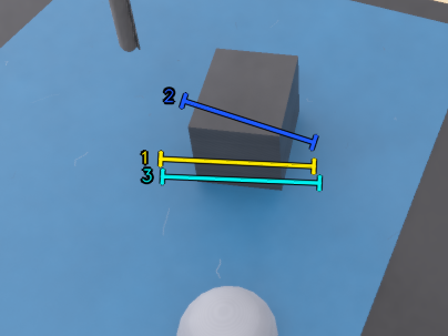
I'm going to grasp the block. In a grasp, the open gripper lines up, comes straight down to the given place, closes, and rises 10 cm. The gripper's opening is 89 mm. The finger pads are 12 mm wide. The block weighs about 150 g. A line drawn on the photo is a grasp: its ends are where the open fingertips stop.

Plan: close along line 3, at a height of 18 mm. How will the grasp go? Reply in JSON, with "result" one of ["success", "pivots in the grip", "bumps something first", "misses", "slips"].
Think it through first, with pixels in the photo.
Open fingertips: (162, 176) and (319, 183)
Way in: clear.
Between the pads: nothing. They close 2 mm to the side of it.
Answer: {"result": "misses"}
